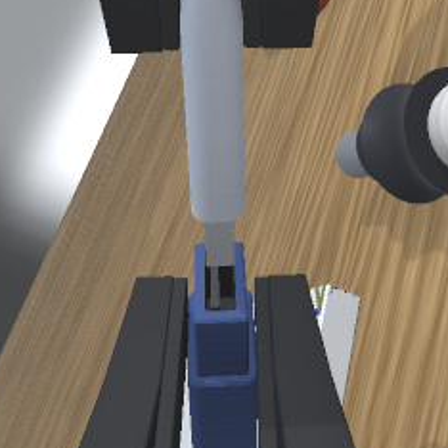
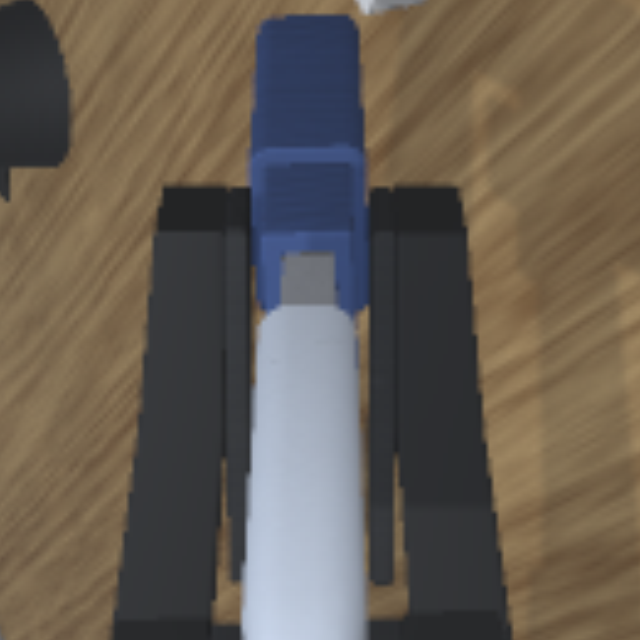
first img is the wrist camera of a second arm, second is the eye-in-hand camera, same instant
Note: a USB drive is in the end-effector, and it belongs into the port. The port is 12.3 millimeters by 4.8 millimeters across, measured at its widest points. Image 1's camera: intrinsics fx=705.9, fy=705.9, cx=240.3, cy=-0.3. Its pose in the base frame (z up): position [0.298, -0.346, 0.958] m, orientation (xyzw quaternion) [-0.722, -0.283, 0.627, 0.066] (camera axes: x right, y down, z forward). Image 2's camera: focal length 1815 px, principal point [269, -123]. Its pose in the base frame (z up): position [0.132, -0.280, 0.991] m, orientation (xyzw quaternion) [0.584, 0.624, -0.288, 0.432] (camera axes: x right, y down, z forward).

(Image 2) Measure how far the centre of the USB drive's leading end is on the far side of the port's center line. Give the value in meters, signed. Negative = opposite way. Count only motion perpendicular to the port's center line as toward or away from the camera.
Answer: -0.003
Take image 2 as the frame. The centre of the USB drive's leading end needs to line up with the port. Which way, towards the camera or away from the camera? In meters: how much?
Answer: 0.003 m away
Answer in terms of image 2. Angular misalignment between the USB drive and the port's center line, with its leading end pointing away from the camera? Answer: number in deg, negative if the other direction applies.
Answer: -0.3
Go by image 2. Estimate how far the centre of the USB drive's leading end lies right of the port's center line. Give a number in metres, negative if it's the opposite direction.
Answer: 0.000
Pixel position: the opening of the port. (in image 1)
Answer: [220, 278]
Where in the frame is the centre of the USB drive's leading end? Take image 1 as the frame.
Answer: [219, 237]
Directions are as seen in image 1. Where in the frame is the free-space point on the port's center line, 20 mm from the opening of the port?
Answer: [217, 183]
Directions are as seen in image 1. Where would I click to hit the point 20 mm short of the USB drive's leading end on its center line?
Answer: [216, 140]
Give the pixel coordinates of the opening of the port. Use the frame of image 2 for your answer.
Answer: [310, 310]
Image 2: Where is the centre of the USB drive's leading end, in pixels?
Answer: [311, 311]
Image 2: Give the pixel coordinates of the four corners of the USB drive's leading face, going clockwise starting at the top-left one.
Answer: [282, 253], [334, 251], [339, 368], [288, 369]
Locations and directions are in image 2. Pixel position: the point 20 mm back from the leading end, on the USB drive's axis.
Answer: [310, 460]
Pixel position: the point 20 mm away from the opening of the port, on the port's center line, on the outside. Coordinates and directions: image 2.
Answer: [311, 451]
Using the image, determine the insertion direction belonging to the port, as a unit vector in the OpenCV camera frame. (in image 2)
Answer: [0.02, -0.35, 0.94]
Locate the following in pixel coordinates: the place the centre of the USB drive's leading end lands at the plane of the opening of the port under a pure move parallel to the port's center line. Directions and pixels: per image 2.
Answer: [311, 277]
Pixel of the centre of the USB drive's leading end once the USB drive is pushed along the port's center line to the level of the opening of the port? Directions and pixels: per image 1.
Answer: [220, 261]
